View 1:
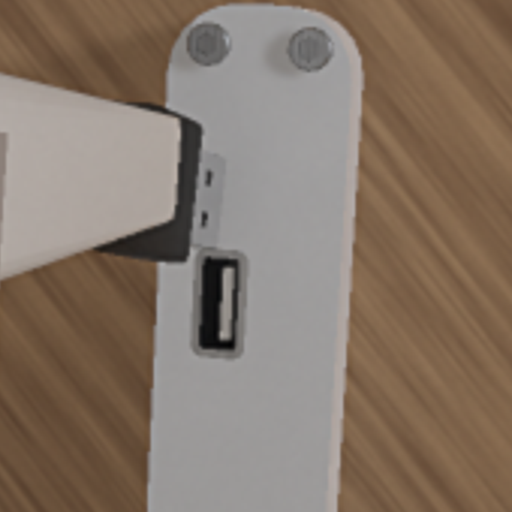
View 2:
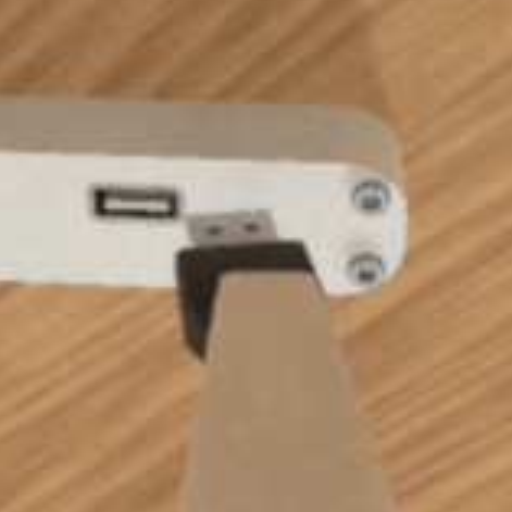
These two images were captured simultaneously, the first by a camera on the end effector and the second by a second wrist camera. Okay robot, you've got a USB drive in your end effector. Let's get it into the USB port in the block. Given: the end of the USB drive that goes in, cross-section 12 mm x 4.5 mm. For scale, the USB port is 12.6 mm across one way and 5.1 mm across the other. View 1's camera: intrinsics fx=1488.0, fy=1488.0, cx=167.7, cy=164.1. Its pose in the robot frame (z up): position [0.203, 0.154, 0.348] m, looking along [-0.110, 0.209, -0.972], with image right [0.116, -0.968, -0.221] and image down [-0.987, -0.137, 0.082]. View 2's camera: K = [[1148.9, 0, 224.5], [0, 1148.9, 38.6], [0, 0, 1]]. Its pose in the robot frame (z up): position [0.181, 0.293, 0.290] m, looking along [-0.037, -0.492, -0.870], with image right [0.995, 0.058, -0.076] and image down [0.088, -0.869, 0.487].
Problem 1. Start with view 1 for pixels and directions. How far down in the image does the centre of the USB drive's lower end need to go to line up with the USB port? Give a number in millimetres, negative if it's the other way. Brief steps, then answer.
Tip at (206, 202), USB port at (219, 304)
Gap along the axis ≈ 5.8 mm
Pushed straight in, it lands at (215, 198)
Its miss has a component of 105.6 px up in the image
Scale that way ≈ 7.4 px/mm
Offset = 105.6 / 7.4 = 14.3 mm
So: 14.3
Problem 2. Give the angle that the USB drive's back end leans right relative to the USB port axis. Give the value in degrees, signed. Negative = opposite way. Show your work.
Tip at (206, 202)
10 mm back along its center line: (176, 193)
If it were straight, that would be at (190, 211)
The difference has a component of 14.5 px left
At about 7.91 px/mm, that's 14.5 / 7.91 = 1.8 mm
Its back end leans asin(1.8 / 10) = 10° that way, so its tip points right
So: -10
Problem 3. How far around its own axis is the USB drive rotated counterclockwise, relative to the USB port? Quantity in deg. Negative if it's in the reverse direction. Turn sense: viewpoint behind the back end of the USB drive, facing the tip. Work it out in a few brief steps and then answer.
Across its tip, its midline runs from (201, 248) to (211, 157)
Matched to the USB port, that would run from (201, 248) to (211, 157)
So it's rolled about 0°
So: 0
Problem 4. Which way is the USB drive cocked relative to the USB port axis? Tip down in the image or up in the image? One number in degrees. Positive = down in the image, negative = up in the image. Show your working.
Tip at (206, 202)
10 mm back along its center line: (176, 193)
If it were straight, that would be at (190, 211)
The difference has a component of 17.3 px up in the image
At about 8.05 px/mm, that's 17.3 / 8.05 = 2.1 mm
Its back end leans asin(2.1 / 10) = 12° that way, so its tip points down in the image
So: 12
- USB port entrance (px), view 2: (135, 204)
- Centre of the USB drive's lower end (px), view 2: (228, 225)
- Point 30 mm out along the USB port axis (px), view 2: (102, 349)
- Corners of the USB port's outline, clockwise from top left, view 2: (93, 188), (177, 191), (178, 219), (95, 216)
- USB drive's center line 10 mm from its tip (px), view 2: (237, 258)
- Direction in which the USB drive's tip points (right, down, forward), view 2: [-0.13, -0.30, 0.94]
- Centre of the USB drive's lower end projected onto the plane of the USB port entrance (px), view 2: (230, 200)
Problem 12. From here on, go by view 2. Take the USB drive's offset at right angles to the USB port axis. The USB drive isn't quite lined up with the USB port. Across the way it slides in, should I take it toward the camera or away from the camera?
away
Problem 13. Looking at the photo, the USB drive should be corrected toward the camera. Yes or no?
No
